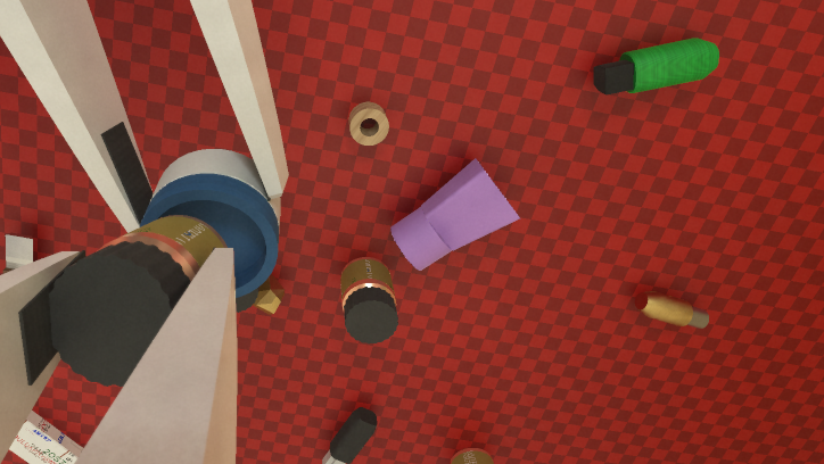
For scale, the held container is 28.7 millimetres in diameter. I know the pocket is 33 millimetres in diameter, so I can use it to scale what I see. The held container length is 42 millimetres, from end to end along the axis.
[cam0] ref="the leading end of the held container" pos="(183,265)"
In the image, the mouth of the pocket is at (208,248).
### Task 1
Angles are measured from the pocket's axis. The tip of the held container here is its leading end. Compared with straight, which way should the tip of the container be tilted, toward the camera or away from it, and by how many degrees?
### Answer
Toward the camera, 21°
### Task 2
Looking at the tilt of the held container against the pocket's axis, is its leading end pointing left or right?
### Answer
right
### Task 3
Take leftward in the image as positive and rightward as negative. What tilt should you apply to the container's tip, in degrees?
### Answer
15°
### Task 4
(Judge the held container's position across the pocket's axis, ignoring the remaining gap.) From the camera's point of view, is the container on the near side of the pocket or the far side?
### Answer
The far side.
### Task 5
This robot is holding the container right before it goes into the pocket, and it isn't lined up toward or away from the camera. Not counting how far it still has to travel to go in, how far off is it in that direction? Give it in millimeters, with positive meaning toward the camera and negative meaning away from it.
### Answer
-2.0 mm
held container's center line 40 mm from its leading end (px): (113,318)
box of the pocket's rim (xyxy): [149, 200, 266, 292]
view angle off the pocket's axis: 39 degrees
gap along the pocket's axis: 6.8 mm
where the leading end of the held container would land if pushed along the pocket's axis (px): (187,249)
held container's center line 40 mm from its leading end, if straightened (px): (148,388)
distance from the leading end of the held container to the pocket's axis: 5.7 mm
